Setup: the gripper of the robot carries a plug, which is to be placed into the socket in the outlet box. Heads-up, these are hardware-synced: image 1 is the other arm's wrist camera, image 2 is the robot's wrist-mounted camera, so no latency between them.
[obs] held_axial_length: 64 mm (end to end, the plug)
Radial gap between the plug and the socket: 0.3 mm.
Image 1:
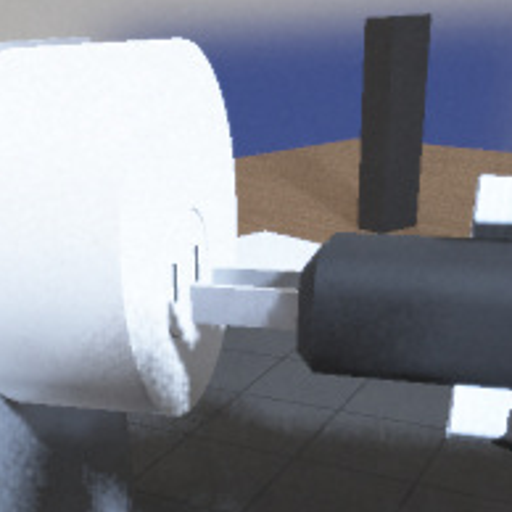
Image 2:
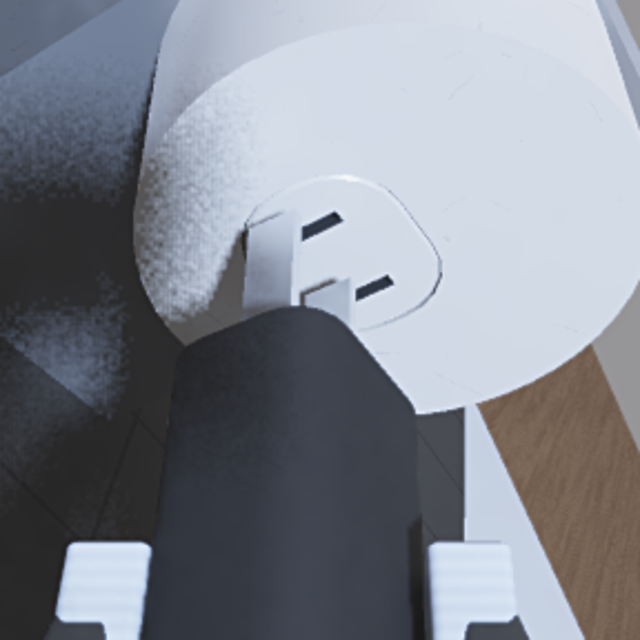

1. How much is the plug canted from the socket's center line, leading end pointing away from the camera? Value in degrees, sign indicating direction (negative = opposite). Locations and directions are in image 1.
0

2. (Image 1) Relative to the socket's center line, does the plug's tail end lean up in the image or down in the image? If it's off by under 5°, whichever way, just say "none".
none

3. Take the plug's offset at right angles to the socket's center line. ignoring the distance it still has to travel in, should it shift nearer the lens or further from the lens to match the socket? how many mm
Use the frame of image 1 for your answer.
further from the lens, 6 mm

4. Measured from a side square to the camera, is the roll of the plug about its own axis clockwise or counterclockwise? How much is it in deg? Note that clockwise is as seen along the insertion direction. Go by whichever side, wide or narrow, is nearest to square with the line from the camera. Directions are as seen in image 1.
counterclockwise, 16°

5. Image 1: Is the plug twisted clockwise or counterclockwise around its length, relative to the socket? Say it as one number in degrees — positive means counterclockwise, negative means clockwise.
-2
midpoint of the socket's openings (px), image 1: (186, 273)
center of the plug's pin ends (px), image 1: (201, 292)
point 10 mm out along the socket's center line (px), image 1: (239, 274)
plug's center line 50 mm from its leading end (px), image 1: (506, 313)
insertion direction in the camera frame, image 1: [-0.95, -0.09, 0.30]
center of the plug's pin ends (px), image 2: (303, 255)
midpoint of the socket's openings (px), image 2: (343, 259)
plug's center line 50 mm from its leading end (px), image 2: (291, 636)
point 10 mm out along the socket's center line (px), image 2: (345, 316)
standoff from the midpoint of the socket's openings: 5 mm
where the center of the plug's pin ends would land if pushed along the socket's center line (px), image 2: (303, 228)
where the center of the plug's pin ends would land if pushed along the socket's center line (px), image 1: (174, 291)

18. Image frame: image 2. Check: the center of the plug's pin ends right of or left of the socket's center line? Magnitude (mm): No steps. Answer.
left, 5 mm

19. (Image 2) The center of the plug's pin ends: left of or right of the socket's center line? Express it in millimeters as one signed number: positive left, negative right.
5
